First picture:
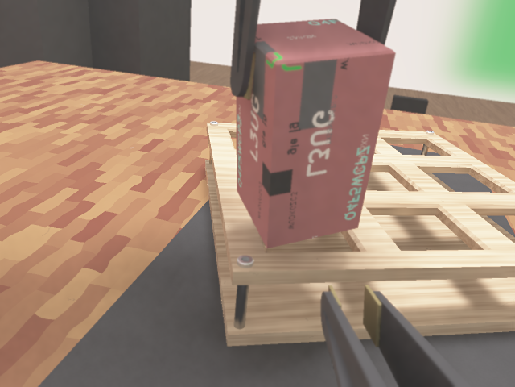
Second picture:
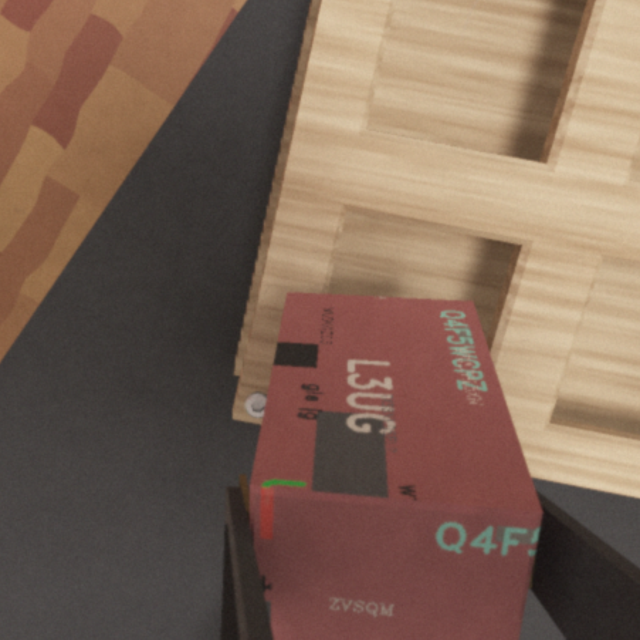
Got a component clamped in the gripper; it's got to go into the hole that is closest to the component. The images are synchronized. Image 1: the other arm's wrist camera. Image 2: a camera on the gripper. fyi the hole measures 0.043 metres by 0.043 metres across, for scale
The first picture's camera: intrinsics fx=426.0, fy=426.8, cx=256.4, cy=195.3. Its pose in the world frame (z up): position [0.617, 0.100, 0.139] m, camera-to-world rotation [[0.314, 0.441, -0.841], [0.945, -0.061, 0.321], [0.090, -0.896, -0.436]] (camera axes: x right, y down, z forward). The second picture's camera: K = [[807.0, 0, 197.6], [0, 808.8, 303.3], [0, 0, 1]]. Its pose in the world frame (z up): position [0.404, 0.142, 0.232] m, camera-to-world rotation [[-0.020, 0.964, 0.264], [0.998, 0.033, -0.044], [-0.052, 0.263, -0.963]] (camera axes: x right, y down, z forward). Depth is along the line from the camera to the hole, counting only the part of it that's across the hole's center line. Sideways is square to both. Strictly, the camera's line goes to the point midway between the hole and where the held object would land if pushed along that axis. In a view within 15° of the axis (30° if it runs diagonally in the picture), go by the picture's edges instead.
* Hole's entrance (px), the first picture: [303, 224]
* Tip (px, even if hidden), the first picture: [294, 209]
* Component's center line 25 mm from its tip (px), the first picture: [298, 160]
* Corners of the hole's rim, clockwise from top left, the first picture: [252, 203], [332, 204], [362, 249], [267, 250]
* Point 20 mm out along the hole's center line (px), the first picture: [309, 187]
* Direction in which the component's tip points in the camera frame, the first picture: [-0.02, 0.80, 0.60]
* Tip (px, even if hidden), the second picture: [372, 374]
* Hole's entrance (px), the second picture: [413, 314]
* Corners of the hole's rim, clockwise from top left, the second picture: [347, 212], [524, 246], [475, 411], [308, 378]
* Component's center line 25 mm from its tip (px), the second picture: [374, 433]
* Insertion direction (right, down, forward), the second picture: [0.05, -0.26, 0.96]
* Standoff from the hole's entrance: 14.9 mm
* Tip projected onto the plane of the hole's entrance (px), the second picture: [362, 353]
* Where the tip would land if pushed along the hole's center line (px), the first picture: [289, 238]
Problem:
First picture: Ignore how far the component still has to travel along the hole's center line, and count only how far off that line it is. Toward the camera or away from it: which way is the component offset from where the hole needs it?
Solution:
Toward
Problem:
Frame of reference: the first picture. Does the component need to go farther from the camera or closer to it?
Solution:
Farther from the camera, by 14.8 mm.
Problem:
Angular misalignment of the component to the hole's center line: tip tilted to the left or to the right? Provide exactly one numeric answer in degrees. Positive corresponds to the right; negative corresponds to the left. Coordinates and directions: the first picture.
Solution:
2
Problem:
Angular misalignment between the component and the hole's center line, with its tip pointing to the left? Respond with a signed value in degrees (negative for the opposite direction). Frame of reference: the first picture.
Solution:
-2
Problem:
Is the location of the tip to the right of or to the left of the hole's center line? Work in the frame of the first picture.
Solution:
Left
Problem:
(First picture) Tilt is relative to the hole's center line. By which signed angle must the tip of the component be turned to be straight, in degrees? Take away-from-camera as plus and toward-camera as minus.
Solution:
-11°
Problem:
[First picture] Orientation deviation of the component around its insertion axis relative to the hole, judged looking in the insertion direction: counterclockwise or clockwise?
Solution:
counterclockwise
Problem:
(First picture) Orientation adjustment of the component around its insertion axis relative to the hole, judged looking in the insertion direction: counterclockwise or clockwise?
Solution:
clockwise
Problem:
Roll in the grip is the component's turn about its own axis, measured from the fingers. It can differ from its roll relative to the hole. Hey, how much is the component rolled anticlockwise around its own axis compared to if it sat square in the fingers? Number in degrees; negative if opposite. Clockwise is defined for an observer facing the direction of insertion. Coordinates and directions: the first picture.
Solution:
1
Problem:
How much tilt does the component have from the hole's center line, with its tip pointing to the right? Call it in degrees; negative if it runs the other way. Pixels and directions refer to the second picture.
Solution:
11
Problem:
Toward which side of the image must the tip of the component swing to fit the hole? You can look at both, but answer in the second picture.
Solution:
Left
